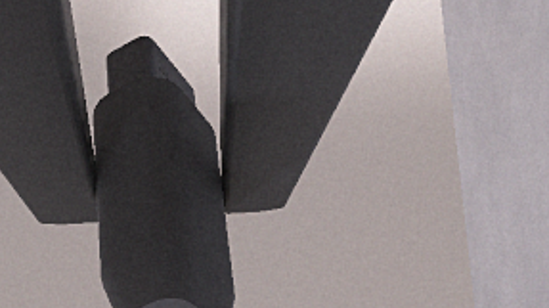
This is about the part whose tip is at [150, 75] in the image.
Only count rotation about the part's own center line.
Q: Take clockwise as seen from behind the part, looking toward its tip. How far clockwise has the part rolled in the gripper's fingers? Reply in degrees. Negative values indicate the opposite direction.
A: -30

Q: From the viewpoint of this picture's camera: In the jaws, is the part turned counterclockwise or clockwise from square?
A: Counterclockwise
